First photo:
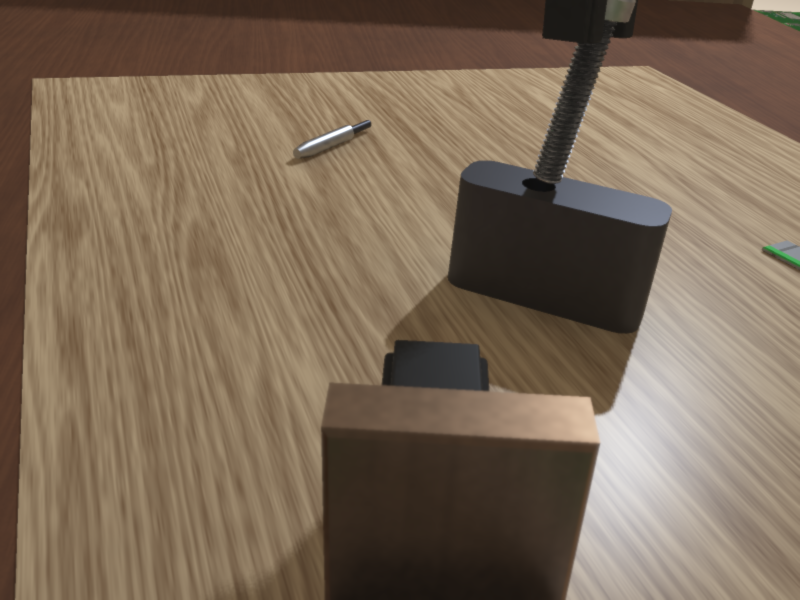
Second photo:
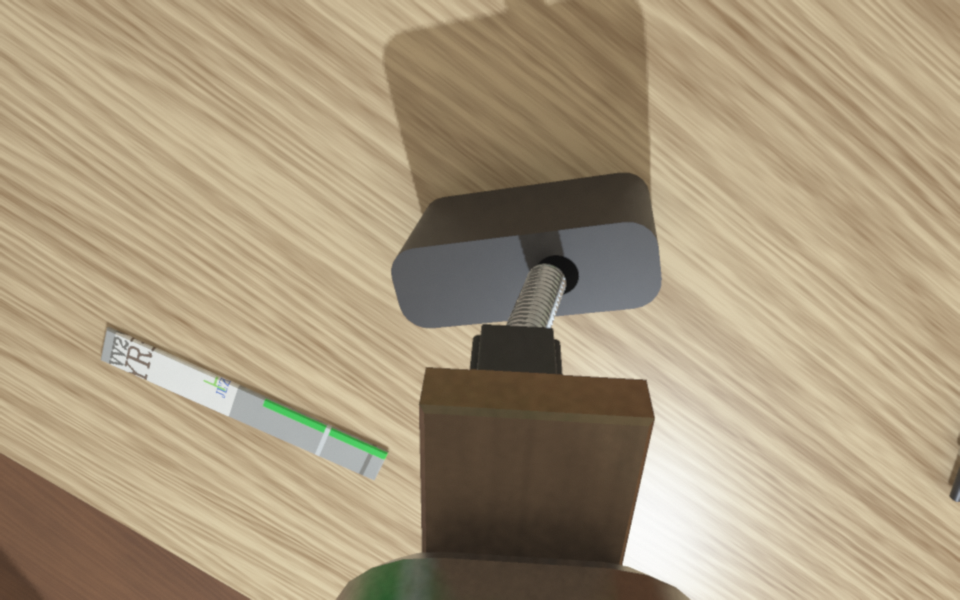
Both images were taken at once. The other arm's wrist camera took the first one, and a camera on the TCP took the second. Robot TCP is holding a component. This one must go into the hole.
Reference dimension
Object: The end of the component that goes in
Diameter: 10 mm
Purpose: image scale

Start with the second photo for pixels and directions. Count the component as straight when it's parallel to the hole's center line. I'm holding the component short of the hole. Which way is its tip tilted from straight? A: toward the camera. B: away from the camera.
A
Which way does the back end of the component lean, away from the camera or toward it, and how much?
Away from the camera, 5 degrees.
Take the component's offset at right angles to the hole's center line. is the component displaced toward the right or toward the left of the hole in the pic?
toward the left
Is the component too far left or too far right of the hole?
left
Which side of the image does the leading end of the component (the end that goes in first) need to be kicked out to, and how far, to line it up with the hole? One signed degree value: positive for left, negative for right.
6°
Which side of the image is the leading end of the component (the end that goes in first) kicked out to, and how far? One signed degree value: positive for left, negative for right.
-6°
